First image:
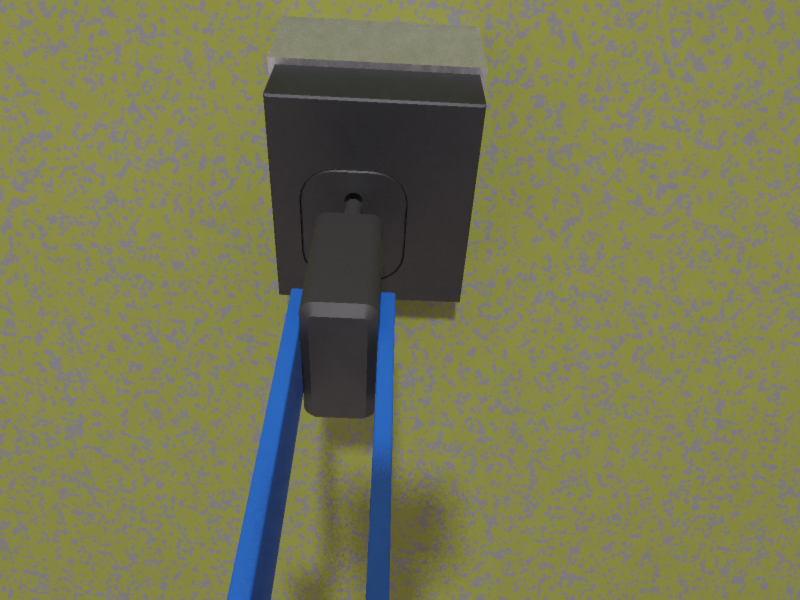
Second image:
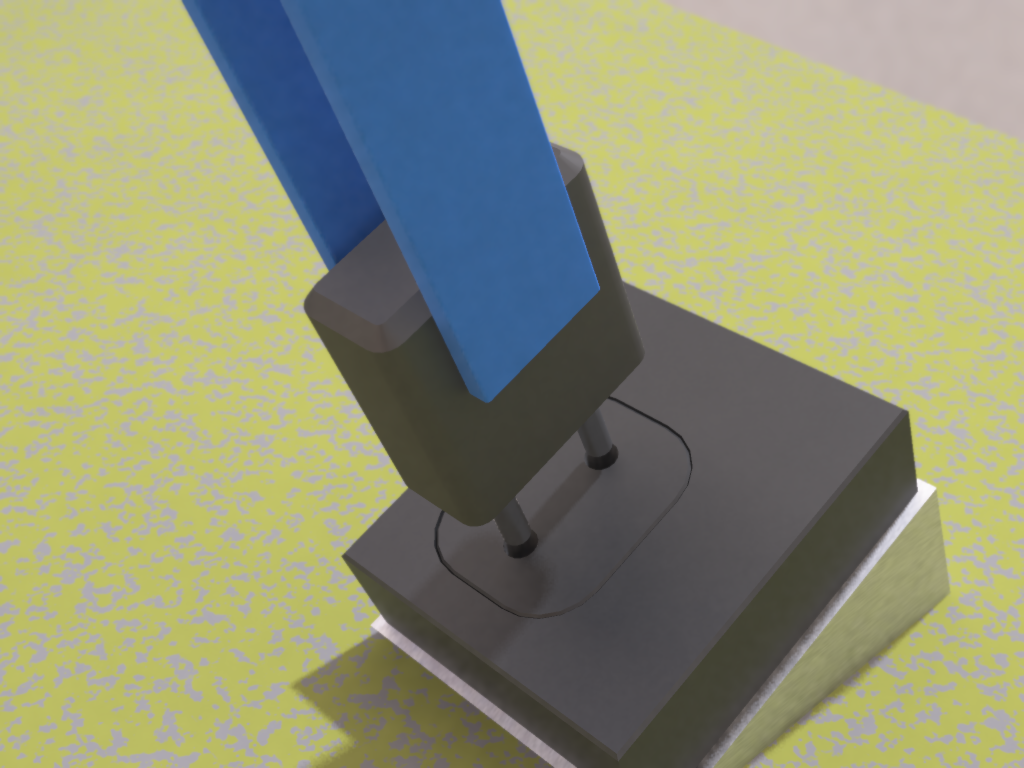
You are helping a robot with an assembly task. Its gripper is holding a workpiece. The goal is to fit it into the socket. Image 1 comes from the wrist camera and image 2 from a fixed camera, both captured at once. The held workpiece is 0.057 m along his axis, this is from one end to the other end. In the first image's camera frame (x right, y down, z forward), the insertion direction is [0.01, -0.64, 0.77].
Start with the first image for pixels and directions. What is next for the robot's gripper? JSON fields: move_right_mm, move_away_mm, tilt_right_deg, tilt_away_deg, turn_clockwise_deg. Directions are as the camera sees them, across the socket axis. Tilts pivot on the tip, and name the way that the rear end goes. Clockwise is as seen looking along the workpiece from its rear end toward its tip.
{"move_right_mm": -0.1, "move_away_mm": 0.1, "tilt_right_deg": 0, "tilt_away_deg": 0, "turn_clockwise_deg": 0}
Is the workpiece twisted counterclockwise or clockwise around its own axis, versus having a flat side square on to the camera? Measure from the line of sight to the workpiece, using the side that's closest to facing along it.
Counterclockwise
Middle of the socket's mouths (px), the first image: (353, 228)
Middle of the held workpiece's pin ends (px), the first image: (353, 232)
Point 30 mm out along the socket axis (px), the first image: (346, 291)
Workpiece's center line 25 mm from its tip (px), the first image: (347, 284)
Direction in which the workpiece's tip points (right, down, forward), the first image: [0.01, -0.64, 0.77]
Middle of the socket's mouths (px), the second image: (561, 498)
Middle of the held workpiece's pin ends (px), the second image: (559, 490)
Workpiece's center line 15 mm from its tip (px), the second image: (532, 430)
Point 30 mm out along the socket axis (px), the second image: (505, 373)
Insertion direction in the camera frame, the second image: [0.28, 0.63, 0.72]
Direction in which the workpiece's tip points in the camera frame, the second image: [0.28, 0.63, 0.72]
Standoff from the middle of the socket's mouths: 2 mm
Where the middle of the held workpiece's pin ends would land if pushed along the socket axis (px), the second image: (562, 498)
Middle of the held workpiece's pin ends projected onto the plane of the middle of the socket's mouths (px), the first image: (353, 228)
